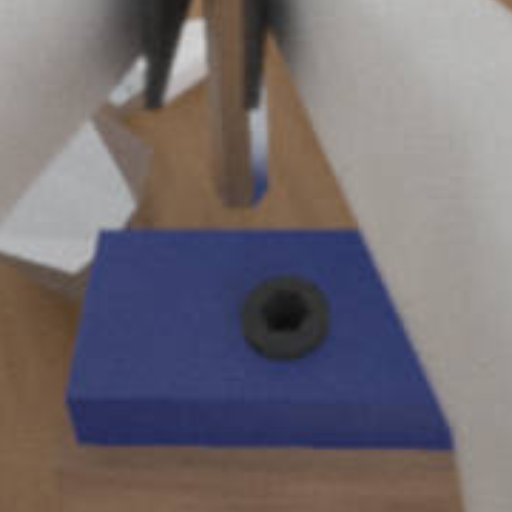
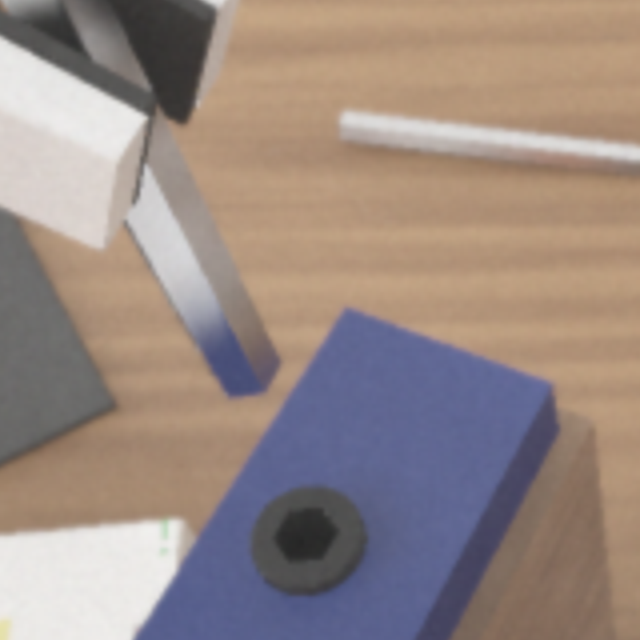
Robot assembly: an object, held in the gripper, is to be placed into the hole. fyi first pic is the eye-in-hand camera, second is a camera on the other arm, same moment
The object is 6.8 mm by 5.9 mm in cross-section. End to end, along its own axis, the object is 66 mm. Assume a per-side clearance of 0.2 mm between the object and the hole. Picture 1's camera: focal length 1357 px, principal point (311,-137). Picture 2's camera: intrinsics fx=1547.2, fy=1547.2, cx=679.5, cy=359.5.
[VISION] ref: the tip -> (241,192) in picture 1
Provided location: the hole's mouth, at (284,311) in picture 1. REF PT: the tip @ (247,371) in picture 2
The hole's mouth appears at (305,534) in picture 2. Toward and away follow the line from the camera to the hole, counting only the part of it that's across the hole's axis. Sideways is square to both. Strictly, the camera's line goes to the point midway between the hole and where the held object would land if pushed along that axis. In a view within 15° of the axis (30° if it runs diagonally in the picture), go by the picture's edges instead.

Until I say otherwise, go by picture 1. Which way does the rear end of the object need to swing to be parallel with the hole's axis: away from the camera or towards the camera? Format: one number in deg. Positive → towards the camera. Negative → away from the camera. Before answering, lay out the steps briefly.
If it were straight, the object would be seen about 40° from end-on
It's seen about 41° from end-on
Its rear end leans 41 - 40 = 1° away from the camera, so its tip points towards the camera
Final answer: 1
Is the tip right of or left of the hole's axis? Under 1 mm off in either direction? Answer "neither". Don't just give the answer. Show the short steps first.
Tip at (241,192), hole at (284,311)
Gap along the axis ≈ 27.5 mm
Pushed straight in, it lands at (257,323)
Its miss has a component of 28.6 px left
Scale that way ≈ 7.31 px/mm
Offset = 28.6 / 7.31 = 3.9 mm
Final answer: left
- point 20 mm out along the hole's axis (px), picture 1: (275,218)
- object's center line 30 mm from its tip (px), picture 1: (232,12)
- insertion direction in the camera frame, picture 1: [0.05, 0.80, 0.60]
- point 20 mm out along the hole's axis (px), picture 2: (263,447)
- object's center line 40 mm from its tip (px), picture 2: (108,107)
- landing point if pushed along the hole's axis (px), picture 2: (307,500)
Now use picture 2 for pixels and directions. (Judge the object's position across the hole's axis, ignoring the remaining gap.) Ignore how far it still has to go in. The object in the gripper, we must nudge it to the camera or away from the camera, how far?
To the camera, 3.8 mm.
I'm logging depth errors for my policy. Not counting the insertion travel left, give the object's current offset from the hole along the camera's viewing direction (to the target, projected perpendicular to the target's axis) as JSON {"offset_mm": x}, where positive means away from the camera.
{"offset_mm": 3.8}
